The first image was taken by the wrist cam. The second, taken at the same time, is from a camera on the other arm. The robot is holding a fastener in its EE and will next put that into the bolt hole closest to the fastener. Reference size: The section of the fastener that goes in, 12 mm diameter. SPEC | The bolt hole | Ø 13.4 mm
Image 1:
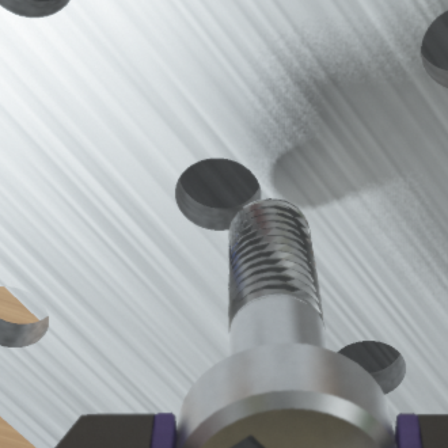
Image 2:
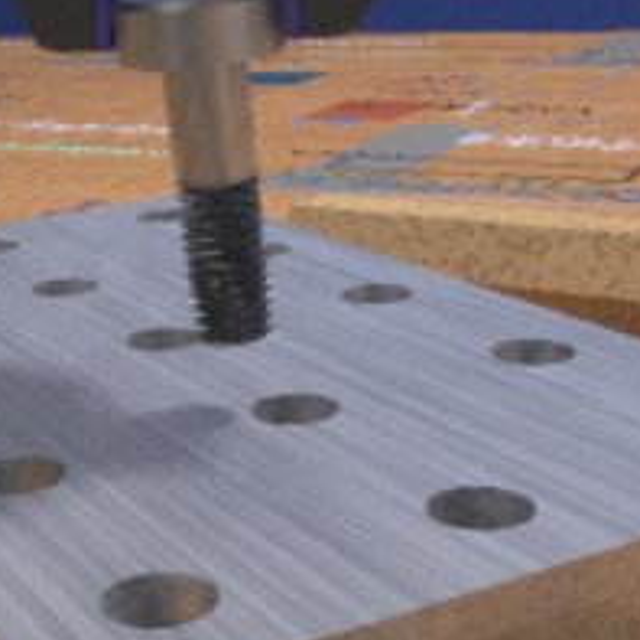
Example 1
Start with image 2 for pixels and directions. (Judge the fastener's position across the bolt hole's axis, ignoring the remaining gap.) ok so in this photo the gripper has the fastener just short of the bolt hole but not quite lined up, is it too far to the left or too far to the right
too far to the left
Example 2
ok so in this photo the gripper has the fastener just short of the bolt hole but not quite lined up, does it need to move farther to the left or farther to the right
farther to the right
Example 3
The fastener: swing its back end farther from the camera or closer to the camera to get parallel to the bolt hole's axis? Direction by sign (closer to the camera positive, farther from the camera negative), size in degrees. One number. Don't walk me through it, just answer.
-3.6
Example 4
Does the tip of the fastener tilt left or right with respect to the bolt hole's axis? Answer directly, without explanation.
Right
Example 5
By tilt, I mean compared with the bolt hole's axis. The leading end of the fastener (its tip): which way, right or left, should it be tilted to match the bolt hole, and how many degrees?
Left, 3.2°
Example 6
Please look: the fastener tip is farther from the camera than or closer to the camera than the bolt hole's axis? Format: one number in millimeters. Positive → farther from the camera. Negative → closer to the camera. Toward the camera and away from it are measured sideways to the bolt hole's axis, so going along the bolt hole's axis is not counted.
-1
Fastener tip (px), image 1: (269, 232)
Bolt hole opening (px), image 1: (218, 195)
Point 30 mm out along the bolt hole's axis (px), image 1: (205, 322)
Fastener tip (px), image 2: (234, 335)
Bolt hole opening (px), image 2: (294, 409)
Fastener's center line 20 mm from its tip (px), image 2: (219, 201)
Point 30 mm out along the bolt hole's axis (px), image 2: (286, 206)
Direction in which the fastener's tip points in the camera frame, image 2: [0.13, 0.91, 0.39]
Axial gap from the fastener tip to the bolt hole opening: 12 mm
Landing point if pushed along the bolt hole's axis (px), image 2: (238, 412)
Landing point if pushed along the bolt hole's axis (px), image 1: (270, 188)
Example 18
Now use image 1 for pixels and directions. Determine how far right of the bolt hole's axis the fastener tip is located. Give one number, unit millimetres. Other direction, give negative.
8
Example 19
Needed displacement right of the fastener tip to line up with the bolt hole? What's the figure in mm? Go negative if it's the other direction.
-8
